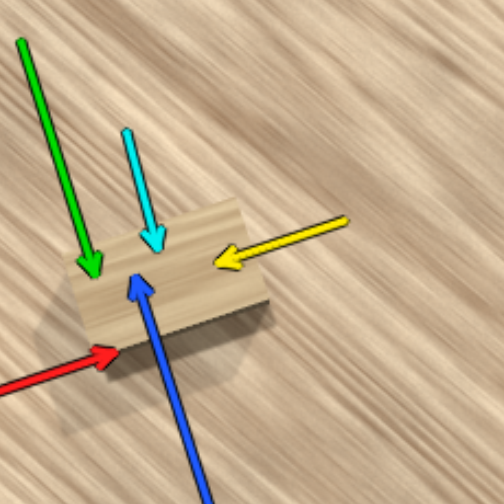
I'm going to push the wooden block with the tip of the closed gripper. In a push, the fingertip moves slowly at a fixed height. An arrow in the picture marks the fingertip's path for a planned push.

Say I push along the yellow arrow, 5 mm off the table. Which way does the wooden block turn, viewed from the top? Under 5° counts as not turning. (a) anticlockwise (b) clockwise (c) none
c

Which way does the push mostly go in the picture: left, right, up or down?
left
